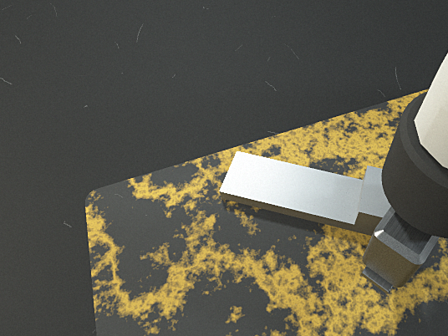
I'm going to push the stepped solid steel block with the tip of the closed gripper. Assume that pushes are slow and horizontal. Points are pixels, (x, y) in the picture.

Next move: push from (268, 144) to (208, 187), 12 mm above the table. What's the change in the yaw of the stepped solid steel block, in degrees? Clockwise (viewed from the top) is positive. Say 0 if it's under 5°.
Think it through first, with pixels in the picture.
In the picture, it goes mostly left.
The center of mass is at (326, 194).
The push's line passes above the center of mass.
Pushing left, above the center of mass, turns it counterclockwise.
Answer: -22
